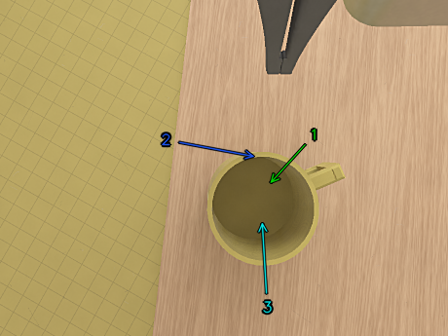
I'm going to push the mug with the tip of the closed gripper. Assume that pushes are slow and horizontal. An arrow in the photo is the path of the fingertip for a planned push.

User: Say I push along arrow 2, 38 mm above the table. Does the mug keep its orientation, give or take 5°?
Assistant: No

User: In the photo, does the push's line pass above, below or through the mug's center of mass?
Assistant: Above it

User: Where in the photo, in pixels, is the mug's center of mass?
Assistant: (262, 197)

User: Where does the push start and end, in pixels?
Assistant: From (179, 142) to (253, 156)
